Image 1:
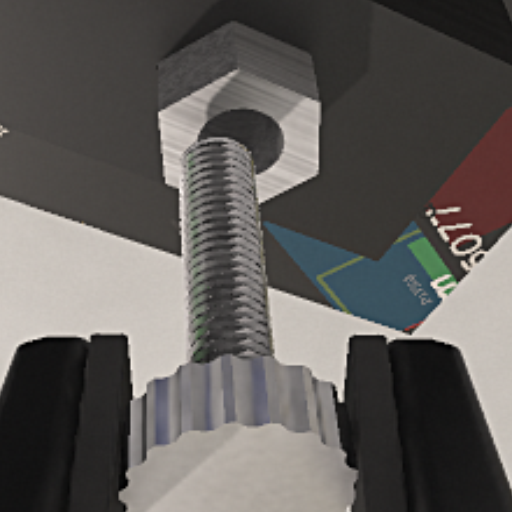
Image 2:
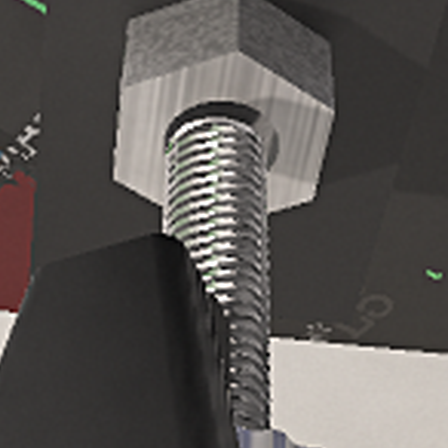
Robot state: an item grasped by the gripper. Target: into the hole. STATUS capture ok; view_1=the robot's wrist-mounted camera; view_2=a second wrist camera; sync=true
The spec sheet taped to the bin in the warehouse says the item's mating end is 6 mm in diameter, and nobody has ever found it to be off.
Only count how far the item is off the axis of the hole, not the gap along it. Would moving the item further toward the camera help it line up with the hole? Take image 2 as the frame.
No
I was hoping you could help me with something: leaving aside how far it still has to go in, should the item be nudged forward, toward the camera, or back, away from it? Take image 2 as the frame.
back
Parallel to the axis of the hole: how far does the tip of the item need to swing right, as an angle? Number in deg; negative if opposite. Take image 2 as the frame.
0
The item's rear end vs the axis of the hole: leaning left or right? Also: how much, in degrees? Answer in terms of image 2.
0 deg
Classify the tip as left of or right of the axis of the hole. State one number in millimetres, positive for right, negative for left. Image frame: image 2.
0
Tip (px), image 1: [216, 164]
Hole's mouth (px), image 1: [240, 144]
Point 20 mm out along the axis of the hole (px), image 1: [258, 326]
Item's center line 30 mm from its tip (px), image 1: [239, 482]
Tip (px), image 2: [216, 152]
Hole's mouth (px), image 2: [221, 145]
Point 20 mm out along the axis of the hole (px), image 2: [218, 396]
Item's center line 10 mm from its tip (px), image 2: [214, 272]
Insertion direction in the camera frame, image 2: [0.02, -0.72, 0.69]
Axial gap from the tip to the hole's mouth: 3 mm
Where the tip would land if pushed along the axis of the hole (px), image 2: [216, 119]
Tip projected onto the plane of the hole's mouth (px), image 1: [214, 140]
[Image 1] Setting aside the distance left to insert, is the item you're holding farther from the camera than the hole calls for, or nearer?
Nearer
